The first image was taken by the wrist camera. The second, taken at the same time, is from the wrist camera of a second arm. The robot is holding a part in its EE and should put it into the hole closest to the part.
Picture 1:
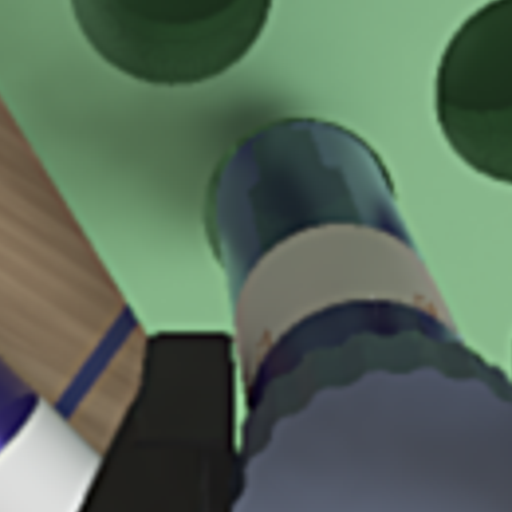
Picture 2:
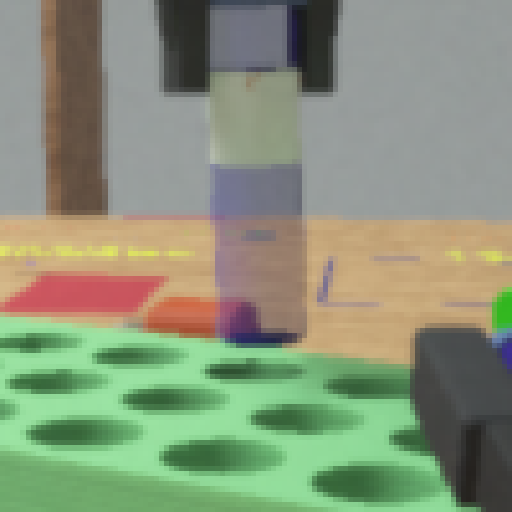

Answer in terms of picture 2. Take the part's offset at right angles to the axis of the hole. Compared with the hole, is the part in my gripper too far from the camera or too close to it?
It's too close to the camera.
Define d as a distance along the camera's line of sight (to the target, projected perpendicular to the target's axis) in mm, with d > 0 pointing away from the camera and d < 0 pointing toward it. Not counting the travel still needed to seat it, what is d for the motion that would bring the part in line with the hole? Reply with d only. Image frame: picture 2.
3
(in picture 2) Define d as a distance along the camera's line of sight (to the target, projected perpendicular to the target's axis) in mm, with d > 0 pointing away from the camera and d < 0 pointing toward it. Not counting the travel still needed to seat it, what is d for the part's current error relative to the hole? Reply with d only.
-3
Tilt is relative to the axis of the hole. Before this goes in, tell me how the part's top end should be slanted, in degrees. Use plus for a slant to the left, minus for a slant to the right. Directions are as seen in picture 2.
-1.8°
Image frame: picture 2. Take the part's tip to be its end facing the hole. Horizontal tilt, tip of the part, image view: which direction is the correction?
Left
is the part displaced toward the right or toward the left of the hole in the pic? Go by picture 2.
toward the right
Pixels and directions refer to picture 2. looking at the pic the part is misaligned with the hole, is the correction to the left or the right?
to the left
